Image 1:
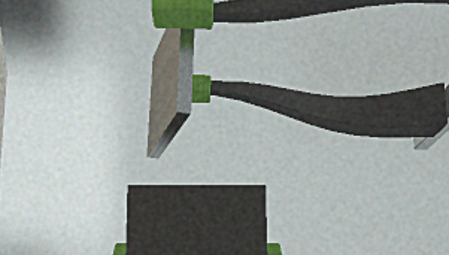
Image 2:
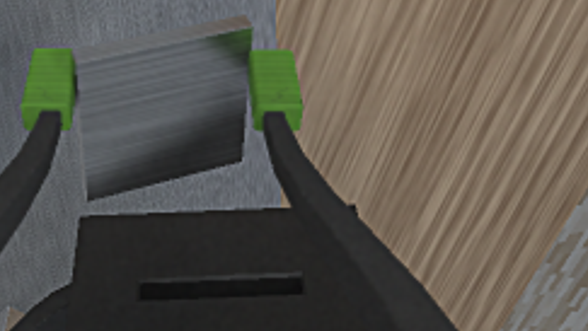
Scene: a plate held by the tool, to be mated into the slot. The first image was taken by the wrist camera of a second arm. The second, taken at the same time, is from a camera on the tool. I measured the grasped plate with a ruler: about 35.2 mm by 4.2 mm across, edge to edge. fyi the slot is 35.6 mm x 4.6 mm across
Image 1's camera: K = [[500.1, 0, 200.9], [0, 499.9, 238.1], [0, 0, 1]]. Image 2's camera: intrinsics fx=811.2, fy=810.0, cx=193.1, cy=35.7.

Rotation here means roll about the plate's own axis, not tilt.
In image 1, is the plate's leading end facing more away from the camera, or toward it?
toward
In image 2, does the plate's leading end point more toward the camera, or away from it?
away
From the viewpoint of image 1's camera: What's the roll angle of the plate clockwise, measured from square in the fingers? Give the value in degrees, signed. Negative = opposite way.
19
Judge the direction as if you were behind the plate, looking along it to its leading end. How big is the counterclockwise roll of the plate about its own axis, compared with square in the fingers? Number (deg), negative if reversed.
19
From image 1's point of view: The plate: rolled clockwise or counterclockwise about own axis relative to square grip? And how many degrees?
19° clockwise
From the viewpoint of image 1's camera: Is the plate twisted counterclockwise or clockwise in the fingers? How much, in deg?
19° clockwise
